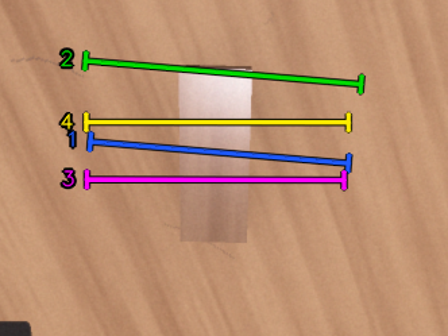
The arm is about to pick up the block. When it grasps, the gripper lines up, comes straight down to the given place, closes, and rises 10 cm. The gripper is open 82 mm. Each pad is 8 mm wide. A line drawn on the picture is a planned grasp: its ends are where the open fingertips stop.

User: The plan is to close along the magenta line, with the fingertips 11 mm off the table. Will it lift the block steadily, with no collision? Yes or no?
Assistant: Yes
